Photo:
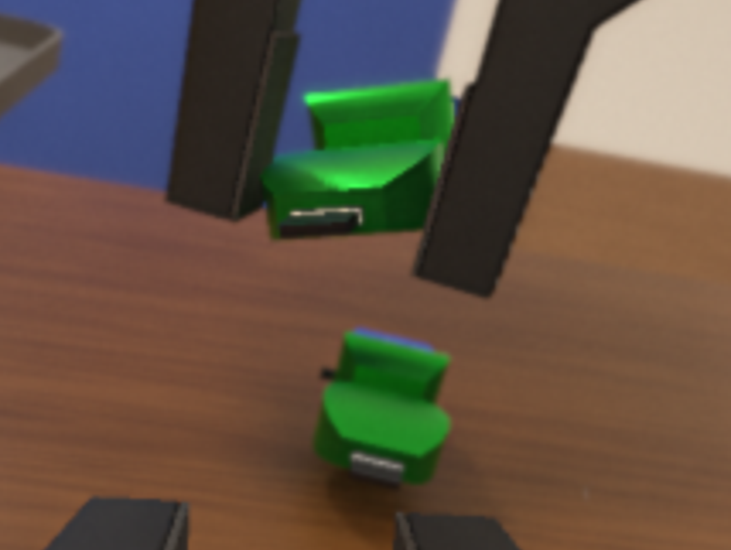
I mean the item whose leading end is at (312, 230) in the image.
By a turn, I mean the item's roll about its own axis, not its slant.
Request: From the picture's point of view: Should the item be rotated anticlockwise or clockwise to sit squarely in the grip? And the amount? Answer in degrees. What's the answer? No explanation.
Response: clockwise, 20 degrees
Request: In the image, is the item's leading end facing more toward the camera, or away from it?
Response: toward
